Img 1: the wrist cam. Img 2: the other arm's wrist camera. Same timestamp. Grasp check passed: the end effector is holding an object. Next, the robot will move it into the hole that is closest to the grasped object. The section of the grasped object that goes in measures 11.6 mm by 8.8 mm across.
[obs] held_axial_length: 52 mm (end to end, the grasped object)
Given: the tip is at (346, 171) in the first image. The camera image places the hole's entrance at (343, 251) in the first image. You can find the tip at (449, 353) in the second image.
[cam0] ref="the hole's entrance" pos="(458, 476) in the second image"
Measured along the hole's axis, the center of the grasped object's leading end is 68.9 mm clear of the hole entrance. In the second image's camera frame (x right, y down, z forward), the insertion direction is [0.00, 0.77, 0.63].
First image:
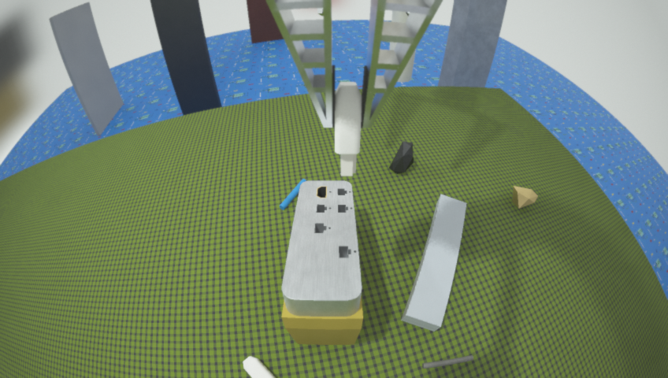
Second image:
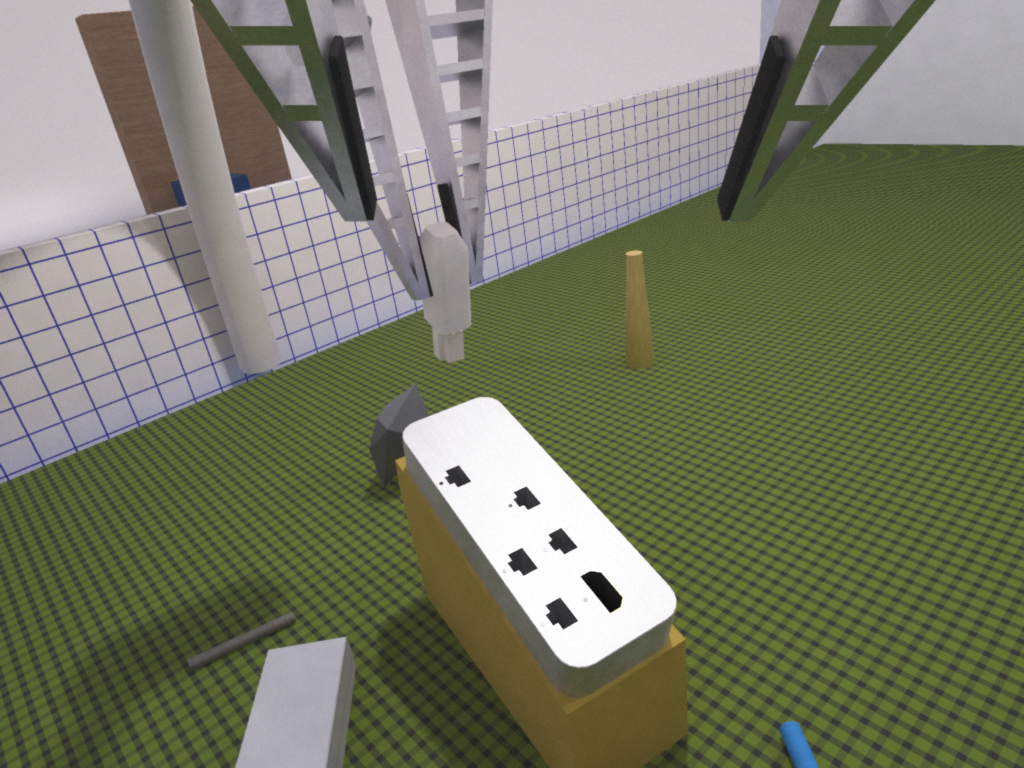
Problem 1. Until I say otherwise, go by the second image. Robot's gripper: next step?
It's lined up and straight, so push it straight in.
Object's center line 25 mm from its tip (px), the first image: (347, 132)
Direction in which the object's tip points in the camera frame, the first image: [0.00, 0.84, 0.54]
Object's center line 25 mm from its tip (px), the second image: (446, 298)
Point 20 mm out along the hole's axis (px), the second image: (456, 444)
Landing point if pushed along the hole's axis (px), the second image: (458, 476)
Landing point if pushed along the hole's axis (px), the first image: (343, 251)
